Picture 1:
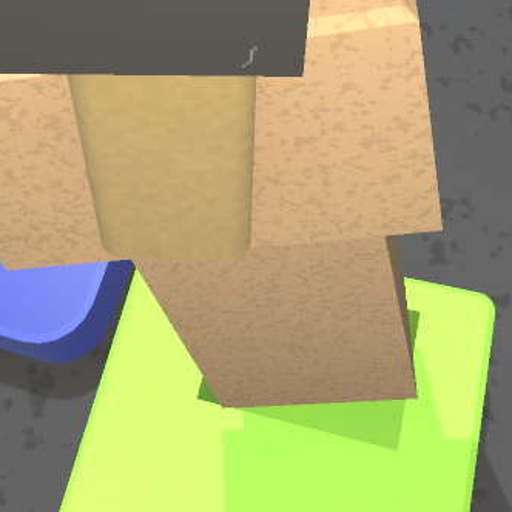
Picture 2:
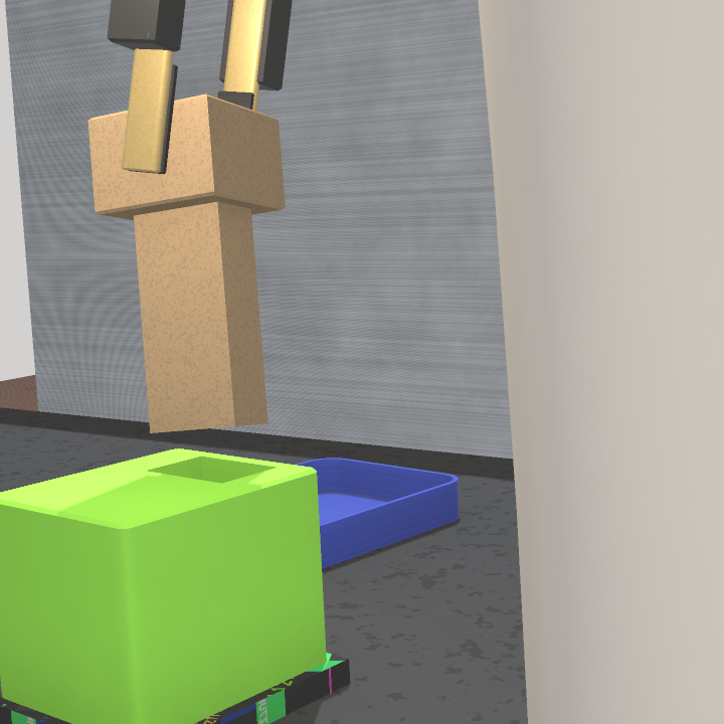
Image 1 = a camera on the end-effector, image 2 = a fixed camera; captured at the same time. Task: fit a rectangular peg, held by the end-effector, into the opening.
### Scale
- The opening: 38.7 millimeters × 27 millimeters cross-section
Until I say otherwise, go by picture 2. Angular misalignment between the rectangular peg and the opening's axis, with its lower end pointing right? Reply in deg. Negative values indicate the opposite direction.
0.8

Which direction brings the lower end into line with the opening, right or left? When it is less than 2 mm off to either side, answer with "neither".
neither

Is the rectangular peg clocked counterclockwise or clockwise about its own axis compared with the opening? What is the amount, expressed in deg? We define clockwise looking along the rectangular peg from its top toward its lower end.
counterclockwise, 15.0 degrees

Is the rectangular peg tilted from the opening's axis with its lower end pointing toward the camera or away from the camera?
toward

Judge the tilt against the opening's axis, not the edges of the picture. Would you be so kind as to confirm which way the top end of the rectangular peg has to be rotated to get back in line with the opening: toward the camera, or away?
Toward

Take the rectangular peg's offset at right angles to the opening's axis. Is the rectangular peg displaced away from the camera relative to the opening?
No

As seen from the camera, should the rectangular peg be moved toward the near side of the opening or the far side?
far

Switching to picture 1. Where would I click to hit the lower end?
(315, 343)

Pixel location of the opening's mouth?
(308, 355)

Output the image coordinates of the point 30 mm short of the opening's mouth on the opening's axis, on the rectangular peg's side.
(300, 306)

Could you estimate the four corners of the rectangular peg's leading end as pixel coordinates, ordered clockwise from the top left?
(225, 295), (404, 281), (417, 398), (222, 408)

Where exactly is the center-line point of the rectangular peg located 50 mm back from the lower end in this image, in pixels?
(260, 196)

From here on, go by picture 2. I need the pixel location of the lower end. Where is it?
(209, 428)

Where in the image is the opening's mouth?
(211, 469)

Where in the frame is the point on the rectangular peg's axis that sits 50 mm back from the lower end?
(198, 284)

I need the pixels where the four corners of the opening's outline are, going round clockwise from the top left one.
(144, 470), (201, 456), (278, 467), (221, 483)

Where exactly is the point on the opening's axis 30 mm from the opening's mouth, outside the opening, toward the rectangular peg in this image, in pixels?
(205, 384)

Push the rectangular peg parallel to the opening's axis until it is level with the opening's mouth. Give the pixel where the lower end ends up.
(212, 470)

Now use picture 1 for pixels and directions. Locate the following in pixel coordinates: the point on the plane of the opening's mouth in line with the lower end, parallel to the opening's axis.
(318, 365)
